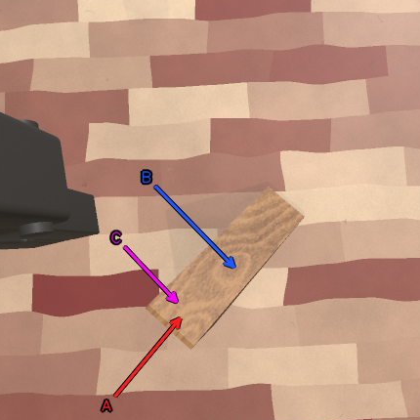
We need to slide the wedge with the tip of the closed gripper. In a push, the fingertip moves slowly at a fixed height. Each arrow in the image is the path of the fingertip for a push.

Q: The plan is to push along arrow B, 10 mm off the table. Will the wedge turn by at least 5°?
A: Yes.
